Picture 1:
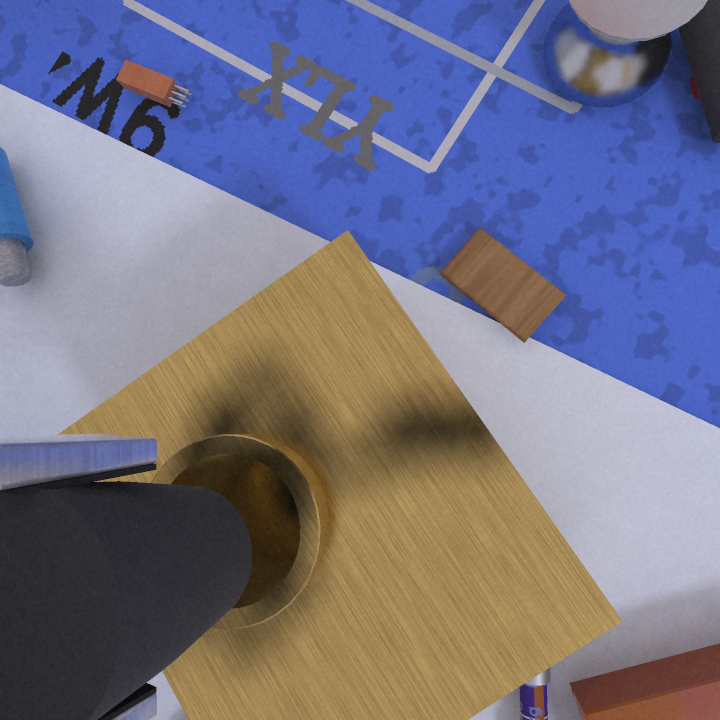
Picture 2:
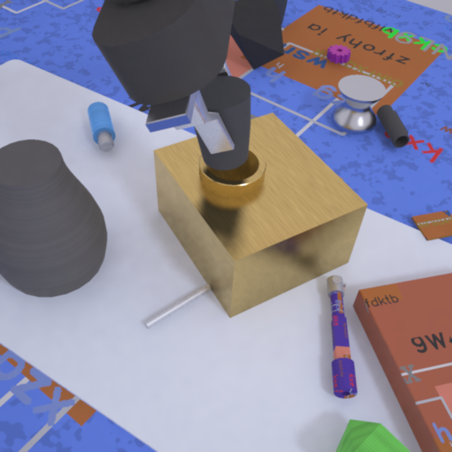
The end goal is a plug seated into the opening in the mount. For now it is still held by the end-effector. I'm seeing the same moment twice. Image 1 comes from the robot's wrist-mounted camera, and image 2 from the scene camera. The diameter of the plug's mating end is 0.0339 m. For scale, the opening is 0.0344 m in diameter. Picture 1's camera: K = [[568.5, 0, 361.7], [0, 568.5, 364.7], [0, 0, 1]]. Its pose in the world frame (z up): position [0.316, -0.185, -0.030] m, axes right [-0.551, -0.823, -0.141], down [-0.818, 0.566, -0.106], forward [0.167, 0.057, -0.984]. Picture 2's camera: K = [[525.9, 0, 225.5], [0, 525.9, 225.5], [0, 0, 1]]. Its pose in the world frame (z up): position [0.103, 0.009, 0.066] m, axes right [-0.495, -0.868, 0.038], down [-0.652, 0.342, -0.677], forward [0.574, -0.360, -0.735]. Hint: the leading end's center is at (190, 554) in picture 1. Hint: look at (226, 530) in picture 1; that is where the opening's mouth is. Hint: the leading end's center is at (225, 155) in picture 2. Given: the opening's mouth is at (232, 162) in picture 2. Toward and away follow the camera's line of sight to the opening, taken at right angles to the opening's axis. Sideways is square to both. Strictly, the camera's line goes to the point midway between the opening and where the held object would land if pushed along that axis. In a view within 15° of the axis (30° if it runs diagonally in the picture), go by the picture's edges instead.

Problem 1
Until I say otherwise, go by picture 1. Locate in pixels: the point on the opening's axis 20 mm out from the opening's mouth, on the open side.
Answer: (187, 548)

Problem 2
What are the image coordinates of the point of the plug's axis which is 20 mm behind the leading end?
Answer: (129, 575)

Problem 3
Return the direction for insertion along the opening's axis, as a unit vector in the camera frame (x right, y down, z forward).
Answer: [0.14, 0.11, 0.98]

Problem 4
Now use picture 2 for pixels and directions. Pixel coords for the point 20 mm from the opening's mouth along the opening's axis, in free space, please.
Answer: (234, 137)

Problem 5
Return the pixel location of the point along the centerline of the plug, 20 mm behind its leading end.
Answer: (223, 129)

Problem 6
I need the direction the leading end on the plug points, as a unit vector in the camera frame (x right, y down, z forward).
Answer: [0.08, 0.70, 0.71]

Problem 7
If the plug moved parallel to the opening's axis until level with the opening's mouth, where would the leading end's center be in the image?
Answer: (225, 165)

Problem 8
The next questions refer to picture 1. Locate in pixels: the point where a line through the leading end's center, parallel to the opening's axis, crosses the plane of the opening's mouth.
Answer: (206, 546)

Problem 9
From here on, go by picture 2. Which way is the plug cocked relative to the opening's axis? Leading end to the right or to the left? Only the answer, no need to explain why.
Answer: right

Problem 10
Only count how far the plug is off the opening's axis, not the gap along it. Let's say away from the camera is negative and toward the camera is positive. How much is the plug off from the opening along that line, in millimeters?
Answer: +3.5 mm

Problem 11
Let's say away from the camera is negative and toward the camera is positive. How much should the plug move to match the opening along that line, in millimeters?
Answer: -3.5 mm

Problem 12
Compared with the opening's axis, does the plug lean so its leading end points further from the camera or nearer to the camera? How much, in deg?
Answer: nearer, 1.6°

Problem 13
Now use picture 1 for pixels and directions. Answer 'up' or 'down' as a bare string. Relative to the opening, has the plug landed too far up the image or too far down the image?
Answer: down
